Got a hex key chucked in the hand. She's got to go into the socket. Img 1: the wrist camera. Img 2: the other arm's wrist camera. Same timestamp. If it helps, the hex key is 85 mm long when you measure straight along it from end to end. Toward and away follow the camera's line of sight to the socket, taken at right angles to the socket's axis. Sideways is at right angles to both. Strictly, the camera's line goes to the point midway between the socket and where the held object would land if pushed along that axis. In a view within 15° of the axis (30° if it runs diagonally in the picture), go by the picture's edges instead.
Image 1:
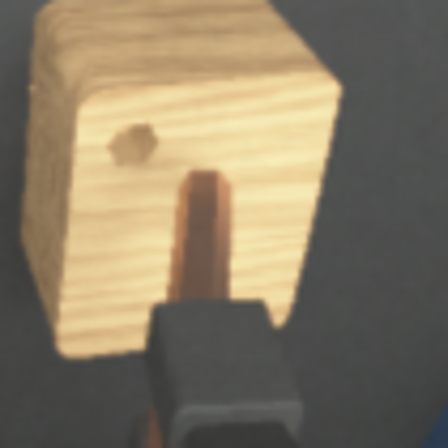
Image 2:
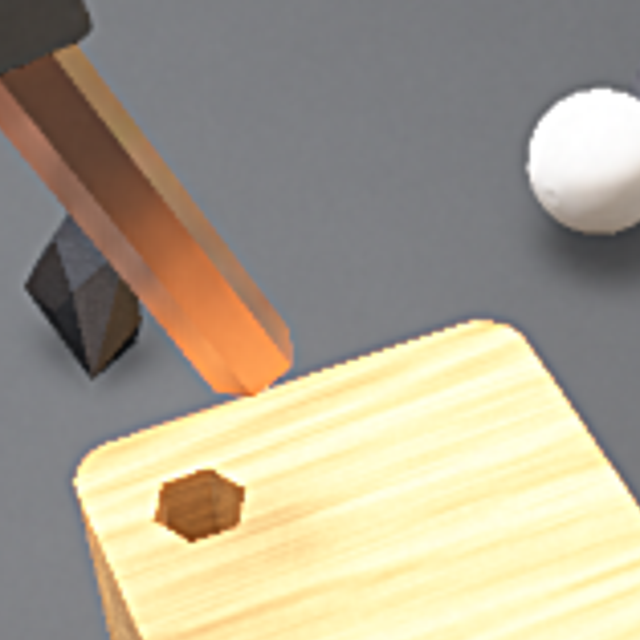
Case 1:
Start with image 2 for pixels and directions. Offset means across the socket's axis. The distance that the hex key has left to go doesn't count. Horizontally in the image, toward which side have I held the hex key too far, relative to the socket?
The right.

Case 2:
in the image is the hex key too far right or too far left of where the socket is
too far right

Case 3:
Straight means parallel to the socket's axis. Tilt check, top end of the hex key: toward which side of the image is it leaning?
Left

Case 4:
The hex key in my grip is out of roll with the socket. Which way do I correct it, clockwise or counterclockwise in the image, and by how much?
Clockwise, by 8.9°.

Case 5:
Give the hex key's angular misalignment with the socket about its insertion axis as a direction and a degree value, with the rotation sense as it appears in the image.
anticlockwise 8.9 deg

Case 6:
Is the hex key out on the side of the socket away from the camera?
Yes

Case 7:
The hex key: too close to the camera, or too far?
Too far

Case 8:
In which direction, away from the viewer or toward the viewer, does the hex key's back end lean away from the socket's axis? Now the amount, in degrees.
1.1° toward
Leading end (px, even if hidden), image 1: (205, 187)
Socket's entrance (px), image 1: (133, 144)
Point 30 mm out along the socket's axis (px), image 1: (185, 244)
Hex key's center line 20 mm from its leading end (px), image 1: (201, 250)
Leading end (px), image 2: (255, 363)
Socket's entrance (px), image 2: (199, 504)
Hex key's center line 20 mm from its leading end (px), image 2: (158, 239)
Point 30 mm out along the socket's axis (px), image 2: (168, 300)
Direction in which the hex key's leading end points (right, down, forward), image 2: [0.41, 0.54, 0.73]
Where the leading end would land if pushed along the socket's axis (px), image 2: (267, 472)
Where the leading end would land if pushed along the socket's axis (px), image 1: (175, 135)
